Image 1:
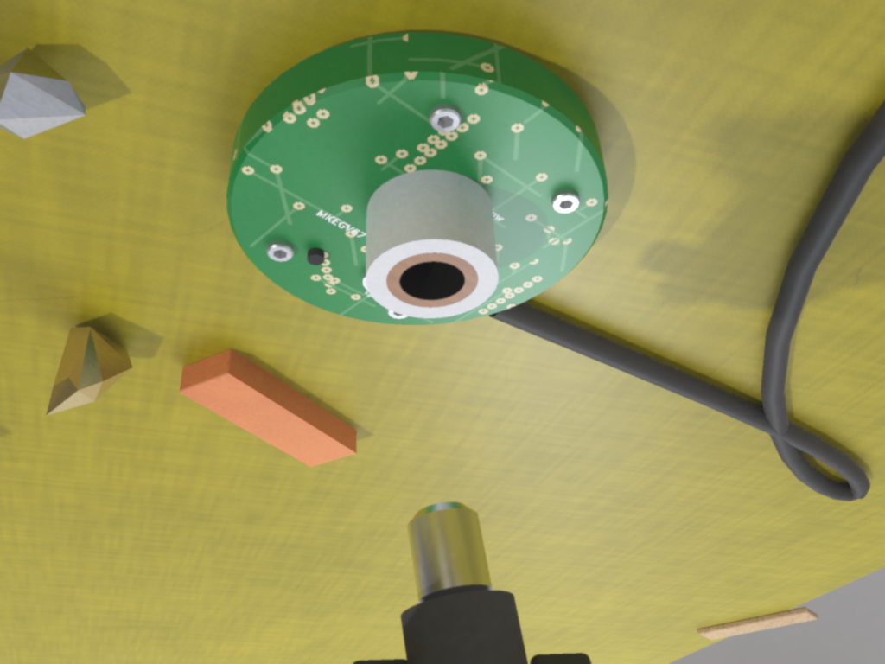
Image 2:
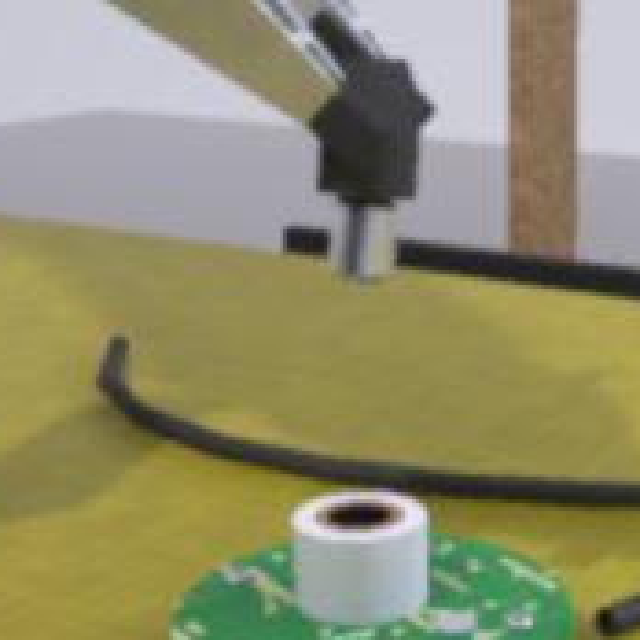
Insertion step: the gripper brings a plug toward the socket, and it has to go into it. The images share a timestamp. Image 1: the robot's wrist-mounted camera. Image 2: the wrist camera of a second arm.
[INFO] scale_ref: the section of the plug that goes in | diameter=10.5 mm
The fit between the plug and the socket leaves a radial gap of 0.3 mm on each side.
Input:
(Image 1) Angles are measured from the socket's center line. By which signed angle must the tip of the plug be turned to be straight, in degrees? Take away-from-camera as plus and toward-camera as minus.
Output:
+3°
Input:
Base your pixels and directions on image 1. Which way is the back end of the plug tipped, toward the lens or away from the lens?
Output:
Away from the lens
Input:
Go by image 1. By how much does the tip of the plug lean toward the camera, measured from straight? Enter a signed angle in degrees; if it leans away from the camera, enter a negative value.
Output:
3°
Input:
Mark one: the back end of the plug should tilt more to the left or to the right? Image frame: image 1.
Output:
left
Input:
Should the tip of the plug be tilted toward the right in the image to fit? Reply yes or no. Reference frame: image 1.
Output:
yes
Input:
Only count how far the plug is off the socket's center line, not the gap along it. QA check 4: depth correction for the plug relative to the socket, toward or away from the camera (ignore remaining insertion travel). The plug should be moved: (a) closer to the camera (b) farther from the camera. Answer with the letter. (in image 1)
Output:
a
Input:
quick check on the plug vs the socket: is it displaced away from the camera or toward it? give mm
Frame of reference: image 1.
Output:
away from the camera, 1.3 mm
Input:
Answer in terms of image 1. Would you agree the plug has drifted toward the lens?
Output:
No
